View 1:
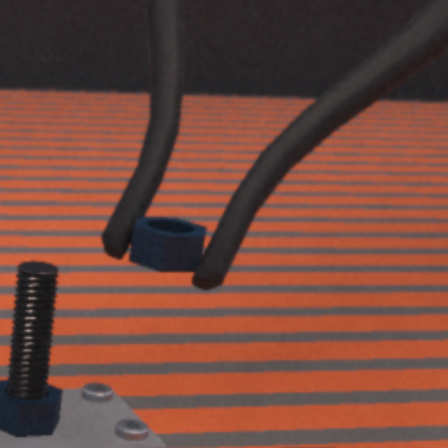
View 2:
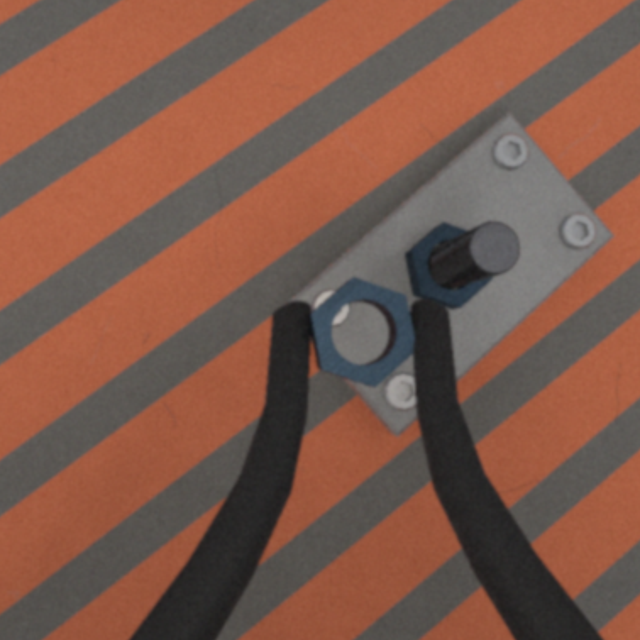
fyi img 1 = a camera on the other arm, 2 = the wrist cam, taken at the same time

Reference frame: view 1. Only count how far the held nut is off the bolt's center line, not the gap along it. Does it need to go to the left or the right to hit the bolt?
left
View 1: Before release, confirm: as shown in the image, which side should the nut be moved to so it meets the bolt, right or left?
Left
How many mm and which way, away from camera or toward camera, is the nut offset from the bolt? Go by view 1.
5.6 mm away from the camera.
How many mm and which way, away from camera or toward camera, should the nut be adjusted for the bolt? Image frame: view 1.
5.6 mm toward the camera.
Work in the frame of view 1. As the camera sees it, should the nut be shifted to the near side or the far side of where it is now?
the near side
